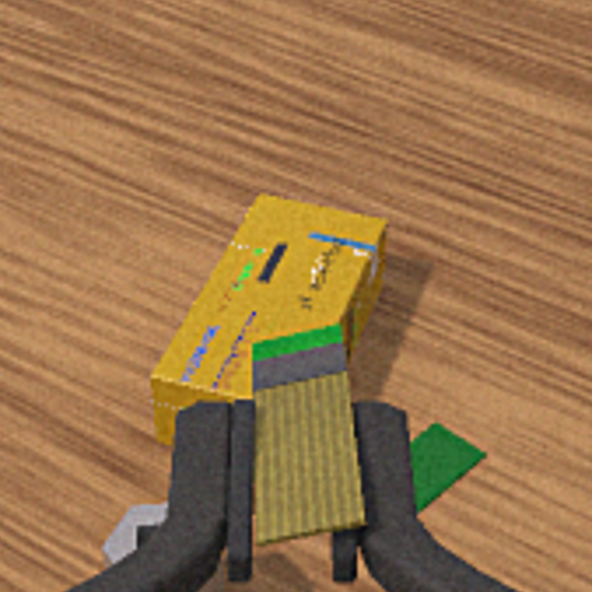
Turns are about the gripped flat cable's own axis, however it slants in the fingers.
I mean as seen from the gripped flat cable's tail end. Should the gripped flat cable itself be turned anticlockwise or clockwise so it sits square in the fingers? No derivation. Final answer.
Clockwise
